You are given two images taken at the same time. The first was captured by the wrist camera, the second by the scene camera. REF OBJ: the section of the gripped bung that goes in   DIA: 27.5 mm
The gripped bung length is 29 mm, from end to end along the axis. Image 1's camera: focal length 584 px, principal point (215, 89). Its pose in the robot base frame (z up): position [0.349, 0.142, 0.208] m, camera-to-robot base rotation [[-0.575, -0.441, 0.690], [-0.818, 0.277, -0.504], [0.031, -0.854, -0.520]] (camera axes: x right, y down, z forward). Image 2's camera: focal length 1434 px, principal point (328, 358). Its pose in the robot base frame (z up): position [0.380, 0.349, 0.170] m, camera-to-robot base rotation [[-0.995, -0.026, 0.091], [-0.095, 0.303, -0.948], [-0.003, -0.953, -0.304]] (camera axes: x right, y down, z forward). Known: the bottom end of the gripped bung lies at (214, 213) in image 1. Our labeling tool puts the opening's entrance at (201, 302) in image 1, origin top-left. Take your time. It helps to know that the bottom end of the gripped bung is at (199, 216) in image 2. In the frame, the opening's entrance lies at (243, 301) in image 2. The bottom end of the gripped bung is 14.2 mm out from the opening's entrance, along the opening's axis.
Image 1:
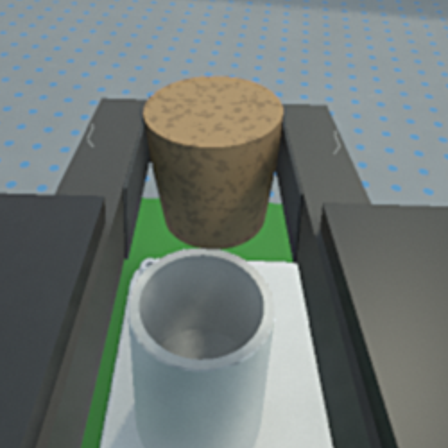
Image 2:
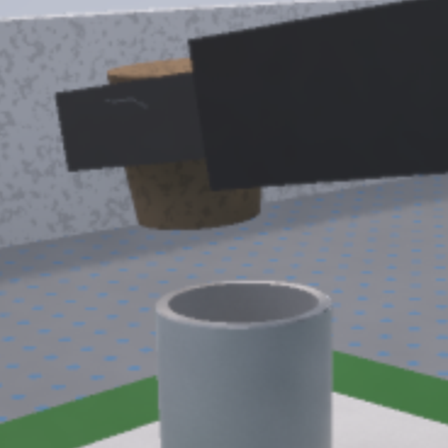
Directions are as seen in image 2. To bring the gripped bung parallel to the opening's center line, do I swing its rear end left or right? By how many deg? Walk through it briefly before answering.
Lower end at (199, 216)
20 mm back along its center line: (189, 112)
If it were straight, that would be at (195, 112)
The difference has a component of 6.5 px left
At about 5.33 px/mm, that's 6.5 / 5.33 = 1.2 mm
Its rear end leans asin(1.2 / 20) = 3° that way, so its lower end points right
Final answer: 3° right

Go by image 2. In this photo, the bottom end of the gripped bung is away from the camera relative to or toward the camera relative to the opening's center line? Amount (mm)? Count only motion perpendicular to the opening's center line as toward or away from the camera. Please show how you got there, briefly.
Image 2: lower end at (199, 216), opening at (243, 301)
Image 1: lower end at (214, 213), opening at (201, 302)
Let g be the gap along the axis, d the offset away from image 2's camera, and s the offset to the right in image 2
s ≈ -8.0 mm
In image 2 it looks 16.7 mm out along the axis: 0.96 g + 0.26 d = 16.7
In image 1 it looks 2.4 mm across the axis (right is positive): 0.7 d + 0.71 s = 2.4
Solving: g = 14.3 mm, d = 11.5 mm
Final answer: 11.5 mm away
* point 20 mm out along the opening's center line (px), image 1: (203, 238)
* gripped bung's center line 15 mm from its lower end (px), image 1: (214, 161)
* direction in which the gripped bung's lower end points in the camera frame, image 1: [0.01, 0.88, 0.48]
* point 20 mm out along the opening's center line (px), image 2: (241, 197)
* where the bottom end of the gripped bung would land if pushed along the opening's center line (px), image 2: (201, 287)
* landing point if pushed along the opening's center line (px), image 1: (213, 256)
